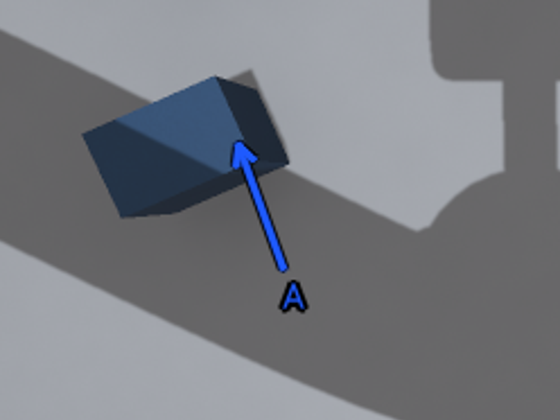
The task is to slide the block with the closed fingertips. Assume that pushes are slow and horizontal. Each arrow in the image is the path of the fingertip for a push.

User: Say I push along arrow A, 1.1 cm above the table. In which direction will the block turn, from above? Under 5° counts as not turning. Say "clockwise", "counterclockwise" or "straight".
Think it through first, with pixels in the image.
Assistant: The push goes from (283, 268) to (238, 145).
In the image, it goes mostly up.
The center of mass is at (193, 149). Projected to the push's height, it's at (201, 150).
The push's line passes right of the center of mass.
Pushing up, right of the center of mass, turns it counterclockwise.
Answer: counterclockwise
